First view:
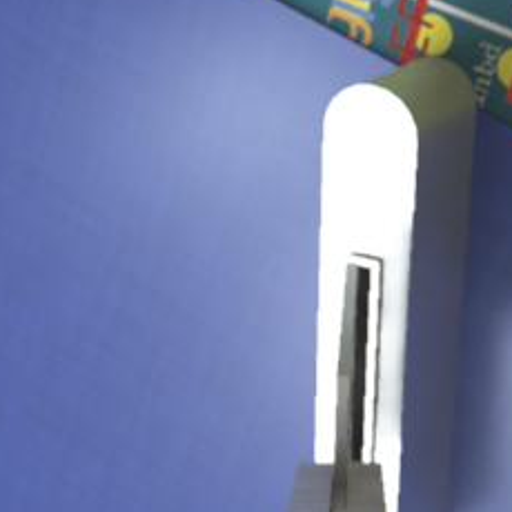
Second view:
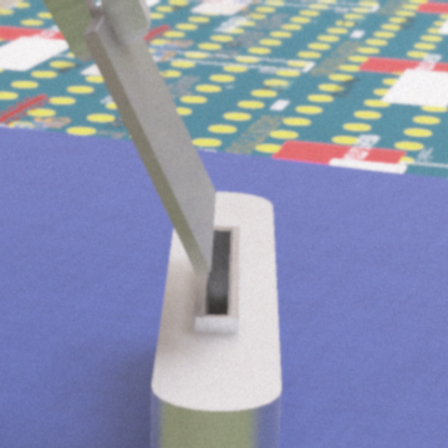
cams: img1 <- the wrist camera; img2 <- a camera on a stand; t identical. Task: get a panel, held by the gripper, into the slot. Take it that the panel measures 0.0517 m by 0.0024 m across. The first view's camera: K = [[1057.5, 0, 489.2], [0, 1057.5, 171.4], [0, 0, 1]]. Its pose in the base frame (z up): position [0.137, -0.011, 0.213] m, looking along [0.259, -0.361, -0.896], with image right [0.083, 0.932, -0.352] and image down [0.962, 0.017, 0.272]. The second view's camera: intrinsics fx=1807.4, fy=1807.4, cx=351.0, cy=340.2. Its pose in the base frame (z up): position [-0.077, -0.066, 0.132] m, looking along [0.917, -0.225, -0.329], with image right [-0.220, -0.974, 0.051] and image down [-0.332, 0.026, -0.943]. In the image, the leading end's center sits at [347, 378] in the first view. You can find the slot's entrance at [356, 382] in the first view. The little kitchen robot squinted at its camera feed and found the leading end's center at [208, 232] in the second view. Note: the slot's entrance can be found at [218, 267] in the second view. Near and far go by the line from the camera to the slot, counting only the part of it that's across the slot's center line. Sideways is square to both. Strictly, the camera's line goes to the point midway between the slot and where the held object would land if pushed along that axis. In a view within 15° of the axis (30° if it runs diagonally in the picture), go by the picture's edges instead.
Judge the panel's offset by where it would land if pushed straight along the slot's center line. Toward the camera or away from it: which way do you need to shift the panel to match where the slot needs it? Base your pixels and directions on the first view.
Away
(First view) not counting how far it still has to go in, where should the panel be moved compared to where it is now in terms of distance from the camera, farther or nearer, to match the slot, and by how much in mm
farther, 6 mm
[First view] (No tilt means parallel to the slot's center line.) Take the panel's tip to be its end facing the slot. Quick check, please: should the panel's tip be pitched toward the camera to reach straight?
Yes
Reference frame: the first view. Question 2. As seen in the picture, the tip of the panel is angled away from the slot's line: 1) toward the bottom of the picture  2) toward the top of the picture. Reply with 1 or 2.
2
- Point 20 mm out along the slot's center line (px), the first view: [308, 429]
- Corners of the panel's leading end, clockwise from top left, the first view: [345, 261], [357, 261], [349, 487], [337, 487]
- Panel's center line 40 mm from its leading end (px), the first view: [339, 501]
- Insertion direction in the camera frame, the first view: [0.35, -0.27, 0.90]
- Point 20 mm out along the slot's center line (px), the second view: [221, 160]
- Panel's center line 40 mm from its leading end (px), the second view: [110, 26]
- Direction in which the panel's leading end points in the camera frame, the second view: [0.39, 0.86, 0.32]
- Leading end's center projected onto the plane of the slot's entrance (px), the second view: [206, 276]
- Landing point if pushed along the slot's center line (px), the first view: [366, 360]
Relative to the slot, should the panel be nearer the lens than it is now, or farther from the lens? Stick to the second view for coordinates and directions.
Farther
